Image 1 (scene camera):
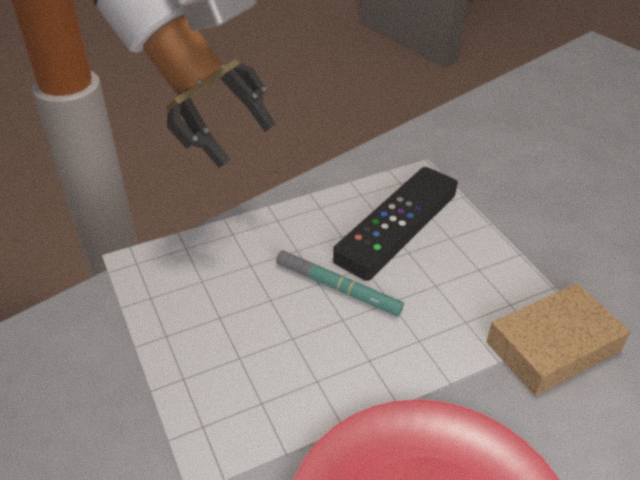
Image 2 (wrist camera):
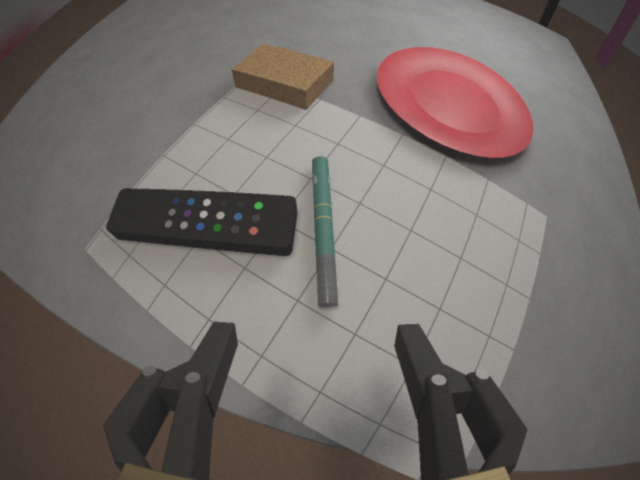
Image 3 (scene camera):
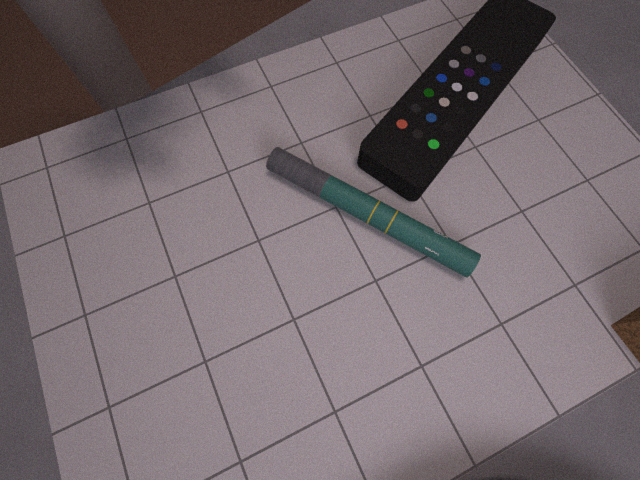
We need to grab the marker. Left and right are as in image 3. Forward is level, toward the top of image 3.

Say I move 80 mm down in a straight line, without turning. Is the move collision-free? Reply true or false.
true
